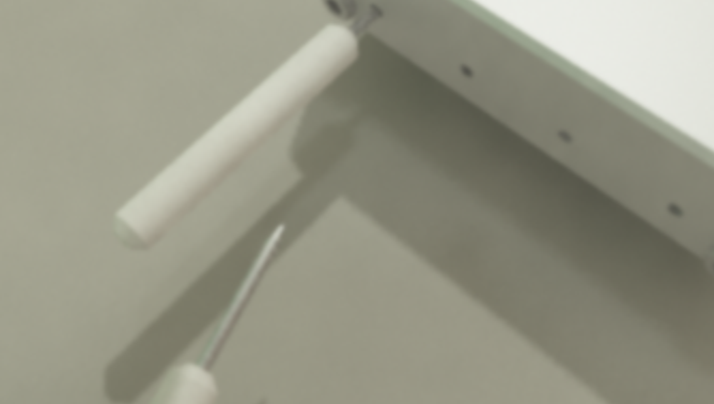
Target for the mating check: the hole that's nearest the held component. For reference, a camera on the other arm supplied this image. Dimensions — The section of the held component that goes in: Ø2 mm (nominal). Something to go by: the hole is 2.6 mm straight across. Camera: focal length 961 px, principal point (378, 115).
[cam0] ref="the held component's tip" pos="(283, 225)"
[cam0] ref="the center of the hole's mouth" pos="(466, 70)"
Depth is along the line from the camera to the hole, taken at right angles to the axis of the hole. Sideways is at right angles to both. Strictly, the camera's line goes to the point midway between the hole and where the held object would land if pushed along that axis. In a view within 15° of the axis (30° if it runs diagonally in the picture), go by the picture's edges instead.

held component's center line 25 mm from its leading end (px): (186, 395)
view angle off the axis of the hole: 61°
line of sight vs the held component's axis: 76°
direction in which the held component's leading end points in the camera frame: [0.45, -0.81, 0.38]
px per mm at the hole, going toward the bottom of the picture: 6.6
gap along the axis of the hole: 3.8 cm
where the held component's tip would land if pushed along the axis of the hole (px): (457, 53)
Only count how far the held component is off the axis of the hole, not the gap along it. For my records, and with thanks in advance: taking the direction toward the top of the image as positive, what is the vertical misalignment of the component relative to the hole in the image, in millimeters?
+3 mm
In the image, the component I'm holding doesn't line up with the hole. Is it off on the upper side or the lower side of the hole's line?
upper
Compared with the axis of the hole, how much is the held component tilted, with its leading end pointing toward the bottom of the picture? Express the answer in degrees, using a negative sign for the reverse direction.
-16
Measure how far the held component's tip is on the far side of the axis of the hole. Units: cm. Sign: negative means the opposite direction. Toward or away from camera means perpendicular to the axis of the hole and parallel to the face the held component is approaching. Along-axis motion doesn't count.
-0.2
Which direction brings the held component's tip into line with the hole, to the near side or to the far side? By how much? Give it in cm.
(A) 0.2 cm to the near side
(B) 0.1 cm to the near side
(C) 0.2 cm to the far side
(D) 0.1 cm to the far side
C
